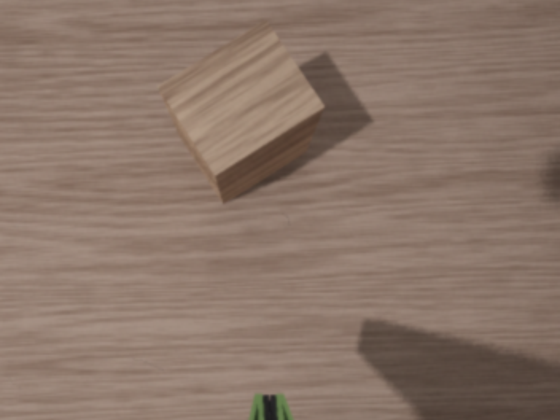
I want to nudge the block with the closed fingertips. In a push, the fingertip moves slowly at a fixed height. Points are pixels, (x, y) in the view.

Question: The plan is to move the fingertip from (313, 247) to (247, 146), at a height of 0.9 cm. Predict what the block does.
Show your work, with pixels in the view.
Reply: In the view, it goes mostly up.
The center of mass is at (241, 123). Projected to the push's height, it's at (242, 138).
The push's line passes through the center of mass.
Pushing up, through the center of mass, slides it with almost no turn.
Answer: It slides along with almost no turn.
